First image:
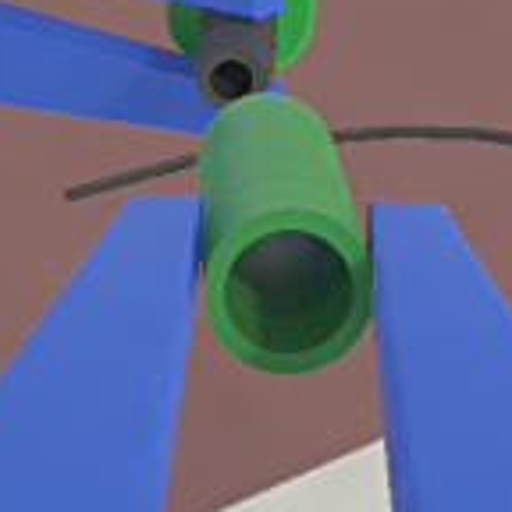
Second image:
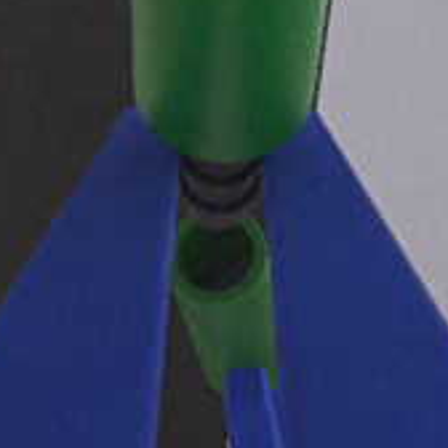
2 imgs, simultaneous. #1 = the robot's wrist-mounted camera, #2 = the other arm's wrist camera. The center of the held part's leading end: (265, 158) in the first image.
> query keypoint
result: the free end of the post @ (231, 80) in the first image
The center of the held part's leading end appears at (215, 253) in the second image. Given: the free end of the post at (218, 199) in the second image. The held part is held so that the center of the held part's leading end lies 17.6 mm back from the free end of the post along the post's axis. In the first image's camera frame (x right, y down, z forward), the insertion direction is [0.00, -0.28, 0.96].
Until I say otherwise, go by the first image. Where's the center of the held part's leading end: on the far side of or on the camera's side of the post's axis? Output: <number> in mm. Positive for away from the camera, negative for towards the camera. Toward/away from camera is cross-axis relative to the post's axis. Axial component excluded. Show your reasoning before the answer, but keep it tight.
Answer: The first image: leading end at (265, 158), post at (231, 80)
The second image: leading end at (215, 253), post at (218, 199)
Let g be the gap along the axis, d the offset away from the first image's camera, and s the offset to the right in the first image
s ≈ 3.5 mm
In the first image it looks 6.0 mm out along the axis: 0.37 g + 0.93 d - 0.03 s = 6.0
In the second image it looks 5.6 mm out along the axis: 0.49 g + 0.11 d - 0.86 s = 5.6
Solving: g = 17.7 mm, d = -0.5 mm
Final answer: -0.5

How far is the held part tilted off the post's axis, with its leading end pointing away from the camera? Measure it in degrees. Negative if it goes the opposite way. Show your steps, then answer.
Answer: If it were straight, the held part would be seen about 24° from end-on
It's seen about 16° from end-on
Its tail end leans 24 - 16 = 8° towards the camera, so its leading end points away from the camera
Final answer: +8

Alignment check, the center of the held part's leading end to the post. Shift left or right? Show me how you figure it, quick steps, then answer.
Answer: Leading end at (265, 158), post at (231, 80)
Gap along the axis ≈ 17.6 mm
Pushed straight on, it lands at (270, 78)
Its miss has a component of 38.4 px right
Scale that way ≈ 11.09 px/mm
Offset = 38.4 / 11.09 = 3.5 mm
Final answer: left
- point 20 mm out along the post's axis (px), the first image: (221, 172)
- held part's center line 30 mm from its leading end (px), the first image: (288, 286)
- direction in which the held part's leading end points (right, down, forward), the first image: [-0.07, -0.14, 0.99]
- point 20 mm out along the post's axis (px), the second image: (213, 295)
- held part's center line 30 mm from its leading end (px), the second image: (244, 352)
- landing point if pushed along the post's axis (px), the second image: (220, 167)
